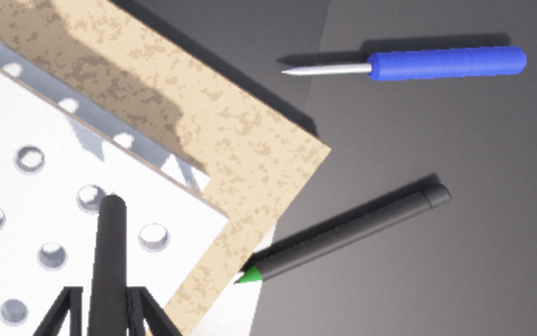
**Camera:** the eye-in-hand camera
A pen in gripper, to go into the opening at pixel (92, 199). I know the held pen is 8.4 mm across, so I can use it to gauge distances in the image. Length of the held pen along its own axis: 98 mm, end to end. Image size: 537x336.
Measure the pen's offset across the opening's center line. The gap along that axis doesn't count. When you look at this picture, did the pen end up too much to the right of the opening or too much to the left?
right
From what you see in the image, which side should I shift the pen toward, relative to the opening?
The left
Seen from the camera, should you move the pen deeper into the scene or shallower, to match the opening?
Deeper
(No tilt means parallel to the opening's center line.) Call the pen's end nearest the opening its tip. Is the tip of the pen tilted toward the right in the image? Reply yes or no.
yes
